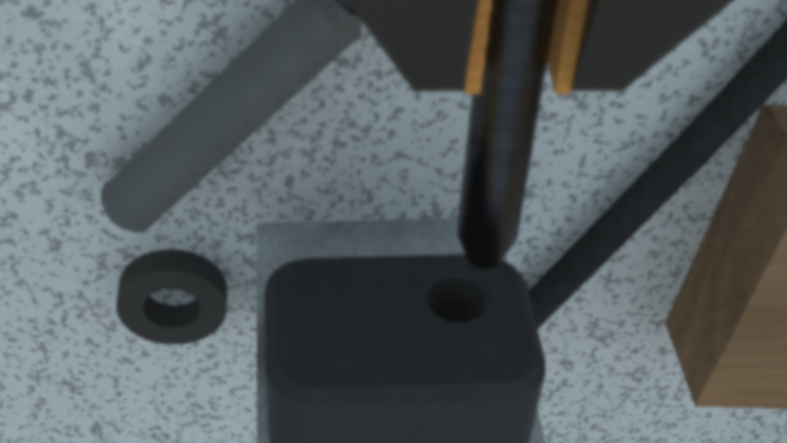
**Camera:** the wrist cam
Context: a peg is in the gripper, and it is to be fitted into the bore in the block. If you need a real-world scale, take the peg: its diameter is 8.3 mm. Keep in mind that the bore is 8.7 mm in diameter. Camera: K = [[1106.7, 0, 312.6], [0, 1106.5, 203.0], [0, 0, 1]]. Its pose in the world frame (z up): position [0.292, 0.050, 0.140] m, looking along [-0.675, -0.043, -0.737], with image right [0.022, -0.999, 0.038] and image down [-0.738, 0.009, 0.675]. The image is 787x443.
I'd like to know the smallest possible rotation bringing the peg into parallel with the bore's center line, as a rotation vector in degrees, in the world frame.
[0, 2, -1]
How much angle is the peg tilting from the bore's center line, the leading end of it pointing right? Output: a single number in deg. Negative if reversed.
0.4
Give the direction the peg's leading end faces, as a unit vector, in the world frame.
[-1.00, -0.04, -0.04]
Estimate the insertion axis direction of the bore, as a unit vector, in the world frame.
[-1.00, -0.02, 0.00]
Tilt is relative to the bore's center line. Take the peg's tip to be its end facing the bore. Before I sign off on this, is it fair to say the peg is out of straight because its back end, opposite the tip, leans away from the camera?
No
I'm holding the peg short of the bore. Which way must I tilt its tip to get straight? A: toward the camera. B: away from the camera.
A
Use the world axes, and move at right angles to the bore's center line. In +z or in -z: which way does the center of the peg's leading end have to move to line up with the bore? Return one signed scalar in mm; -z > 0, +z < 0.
0.4
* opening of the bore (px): (456, 296)
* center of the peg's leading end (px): (483, 256)
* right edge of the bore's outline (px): (487, 301)
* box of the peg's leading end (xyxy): [465, 243, 501, 269]
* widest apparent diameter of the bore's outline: 61 px
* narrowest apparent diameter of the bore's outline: 44 px
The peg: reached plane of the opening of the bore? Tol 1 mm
no
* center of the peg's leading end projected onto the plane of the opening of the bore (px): (477, 298)
